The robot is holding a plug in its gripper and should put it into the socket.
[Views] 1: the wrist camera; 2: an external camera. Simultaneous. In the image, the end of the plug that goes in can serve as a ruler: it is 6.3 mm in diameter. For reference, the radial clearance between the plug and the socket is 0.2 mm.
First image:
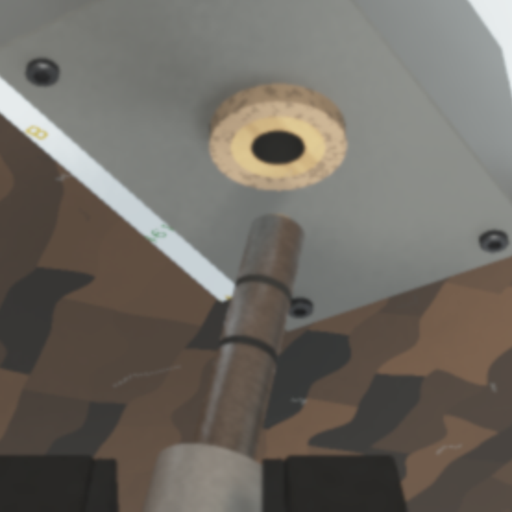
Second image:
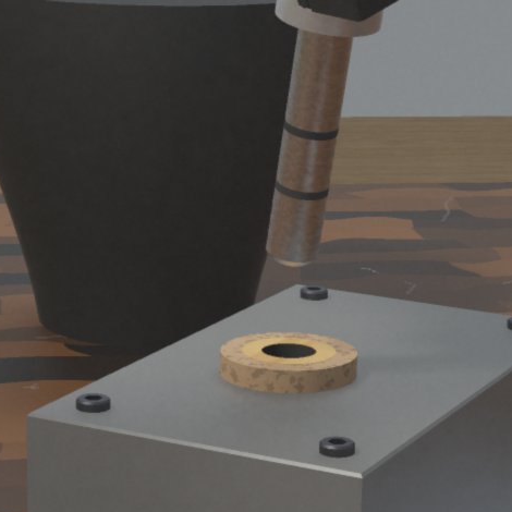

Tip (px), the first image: (279,225)
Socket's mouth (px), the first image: (278,147)
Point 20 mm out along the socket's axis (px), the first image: (280,288)
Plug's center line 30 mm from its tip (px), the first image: (217,476)
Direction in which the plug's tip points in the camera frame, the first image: [0.22, -0.65, 0.73]
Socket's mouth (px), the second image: (289,351)
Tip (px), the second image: (291,258)
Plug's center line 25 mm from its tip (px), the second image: (321,60)
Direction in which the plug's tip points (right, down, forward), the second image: [-0.15, 0.87, 0.47]
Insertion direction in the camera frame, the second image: [-0.03, 0.95, 0.31]
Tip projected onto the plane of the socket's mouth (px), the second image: (288,351)
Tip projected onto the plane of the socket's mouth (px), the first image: (278,147)
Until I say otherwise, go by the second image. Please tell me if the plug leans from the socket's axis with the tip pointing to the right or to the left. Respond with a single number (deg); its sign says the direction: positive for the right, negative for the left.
-7
